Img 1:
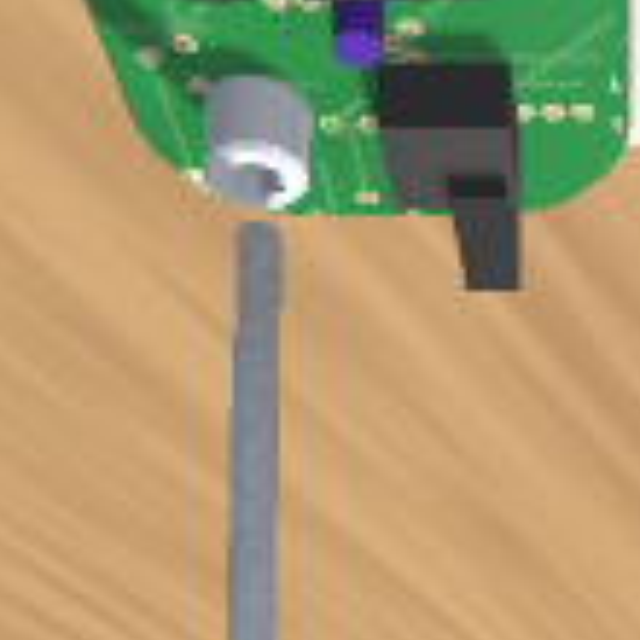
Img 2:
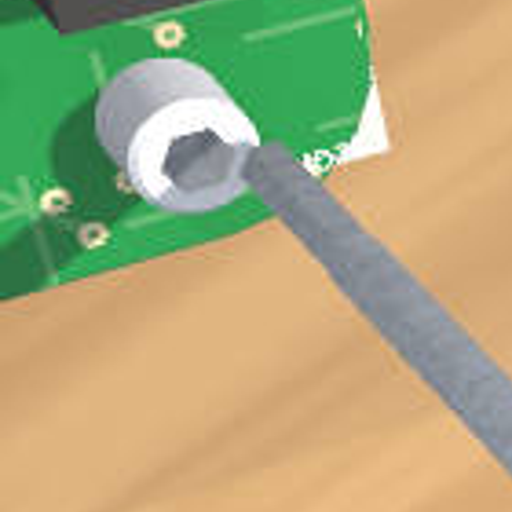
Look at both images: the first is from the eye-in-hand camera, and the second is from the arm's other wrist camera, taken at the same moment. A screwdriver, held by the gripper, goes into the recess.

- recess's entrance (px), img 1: (255, 181)
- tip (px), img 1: (259, 231)
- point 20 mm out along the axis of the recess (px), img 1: (245, 487)
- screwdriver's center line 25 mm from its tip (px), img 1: (251, 614)
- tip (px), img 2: (267, 165)
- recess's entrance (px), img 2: (198, 161)
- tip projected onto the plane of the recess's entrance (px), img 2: (254, 150)
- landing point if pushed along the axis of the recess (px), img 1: (260, 208)

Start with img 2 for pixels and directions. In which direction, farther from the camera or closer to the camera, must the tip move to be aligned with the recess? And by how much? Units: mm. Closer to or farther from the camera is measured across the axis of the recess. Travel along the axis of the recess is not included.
closer, 1.3 mm

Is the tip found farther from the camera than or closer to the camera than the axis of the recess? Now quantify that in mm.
farther, 1.3 mm

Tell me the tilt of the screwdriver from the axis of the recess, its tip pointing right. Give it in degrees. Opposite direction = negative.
-2

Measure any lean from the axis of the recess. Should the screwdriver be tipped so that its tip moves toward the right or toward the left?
Its tip should move toward the right.

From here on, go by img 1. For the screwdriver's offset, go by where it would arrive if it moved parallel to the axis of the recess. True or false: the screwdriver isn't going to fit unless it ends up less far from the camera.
True
